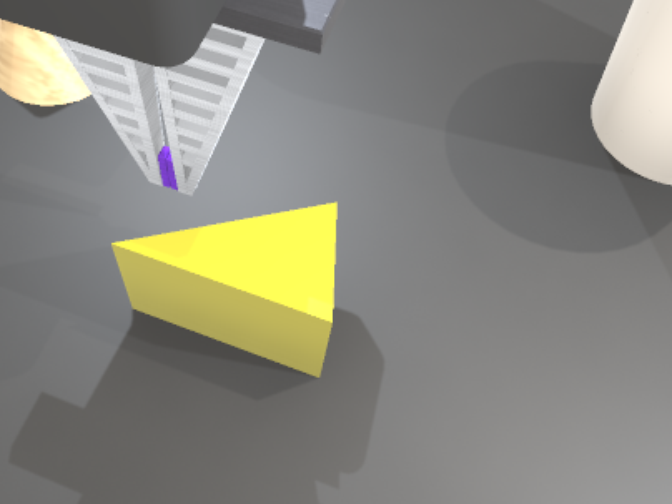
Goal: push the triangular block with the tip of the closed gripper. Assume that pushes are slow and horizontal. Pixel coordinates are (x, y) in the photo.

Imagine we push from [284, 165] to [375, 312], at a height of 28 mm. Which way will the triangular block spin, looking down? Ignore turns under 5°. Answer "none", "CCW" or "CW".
CW

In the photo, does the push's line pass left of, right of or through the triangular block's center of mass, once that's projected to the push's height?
Right of it

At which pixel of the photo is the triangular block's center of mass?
[258, 288]

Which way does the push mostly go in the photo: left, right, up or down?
down
